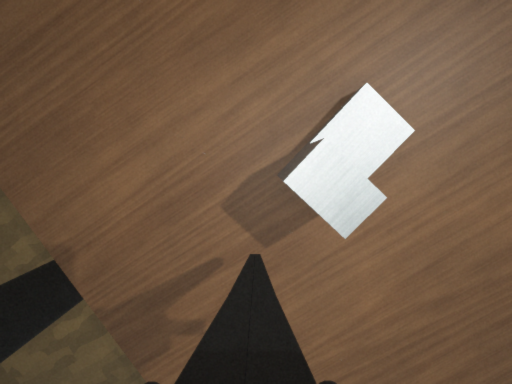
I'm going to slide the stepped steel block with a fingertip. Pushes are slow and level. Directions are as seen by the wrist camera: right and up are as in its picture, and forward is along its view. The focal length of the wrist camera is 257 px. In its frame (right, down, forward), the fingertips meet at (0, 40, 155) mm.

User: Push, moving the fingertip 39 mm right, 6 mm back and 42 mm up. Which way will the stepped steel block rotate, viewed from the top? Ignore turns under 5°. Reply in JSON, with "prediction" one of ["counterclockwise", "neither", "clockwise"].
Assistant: {"prediction": "neither"}
